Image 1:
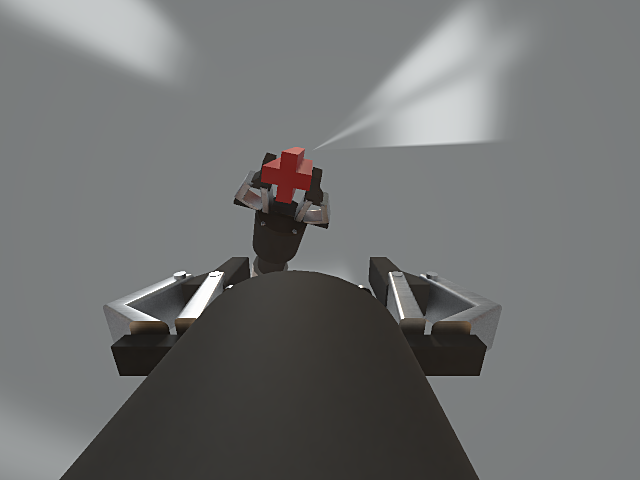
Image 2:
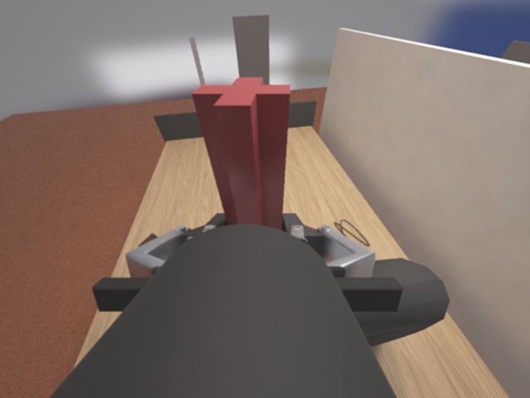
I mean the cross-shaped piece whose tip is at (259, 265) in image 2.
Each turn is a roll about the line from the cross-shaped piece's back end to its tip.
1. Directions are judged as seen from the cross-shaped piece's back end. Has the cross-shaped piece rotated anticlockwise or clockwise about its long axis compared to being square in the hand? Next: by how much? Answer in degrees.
clockwise, 6 degrees

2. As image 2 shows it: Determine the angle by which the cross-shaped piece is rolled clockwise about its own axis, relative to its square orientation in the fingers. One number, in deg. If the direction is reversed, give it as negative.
6

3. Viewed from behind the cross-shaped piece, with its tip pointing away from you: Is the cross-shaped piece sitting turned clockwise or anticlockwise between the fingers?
clockwise

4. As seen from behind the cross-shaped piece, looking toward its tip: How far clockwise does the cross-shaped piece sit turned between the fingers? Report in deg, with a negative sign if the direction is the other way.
6
